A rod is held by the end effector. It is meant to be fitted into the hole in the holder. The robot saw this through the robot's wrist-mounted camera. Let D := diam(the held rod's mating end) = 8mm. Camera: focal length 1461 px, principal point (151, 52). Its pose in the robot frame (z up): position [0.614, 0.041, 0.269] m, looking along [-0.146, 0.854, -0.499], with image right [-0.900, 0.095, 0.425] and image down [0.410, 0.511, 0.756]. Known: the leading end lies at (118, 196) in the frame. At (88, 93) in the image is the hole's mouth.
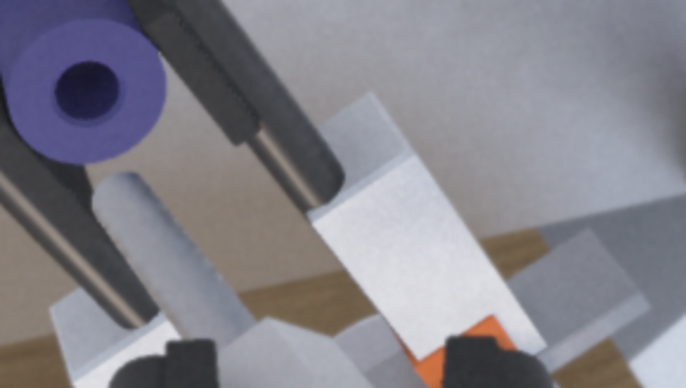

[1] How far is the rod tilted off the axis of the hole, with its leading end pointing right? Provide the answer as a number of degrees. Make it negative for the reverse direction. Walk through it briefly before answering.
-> Leading end at (118, 196)
30 mm back along its center line: (212, 322)
If it were straight, that would be at (163, 327)
The difference has a component of 48.7 px right
At about 8.79 px/mm, that's 48.7 / 8.79 = 5.5 mm
Its back end leans asin(5.5 / 30) = 11° that way, so its leading end points left
Final answer: -11
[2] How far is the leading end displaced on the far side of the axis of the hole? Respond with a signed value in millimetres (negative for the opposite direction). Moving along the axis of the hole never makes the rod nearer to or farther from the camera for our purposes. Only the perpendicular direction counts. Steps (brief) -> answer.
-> Leading end at (118, 196), hole at (88, 93)
Gap along the axis ≈ 20.6 mm
Pushed straight in, it lands at (94, 125)
Its miss has a component of 32.4 px away from the camera
Scale that way ≈ 6.16 px/mm
Offset = 32.4 / 6.16 = 5.3 mm
Final answer: 5.3
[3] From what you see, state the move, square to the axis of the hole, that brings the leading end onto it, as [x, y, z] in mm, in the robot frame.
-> [-0.8, -4.5, -2.7]
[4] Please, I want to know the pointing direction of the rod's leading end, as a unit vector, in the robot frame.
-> [0.05, 0.47, -0.88]
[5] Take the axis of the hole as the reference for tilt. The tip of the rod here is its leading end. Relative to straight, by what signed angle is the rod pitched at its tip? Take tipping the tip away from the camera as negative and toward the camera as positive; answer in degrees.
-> +4°
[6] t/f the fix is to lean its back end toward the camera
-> true
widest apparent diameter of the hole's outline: 66 px
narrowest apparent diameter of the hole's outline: 58 px
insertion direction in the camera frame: [-0.19, -0.41, 0.89]
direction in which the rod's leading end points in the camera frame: [-0.38, -0.40, 0.84]
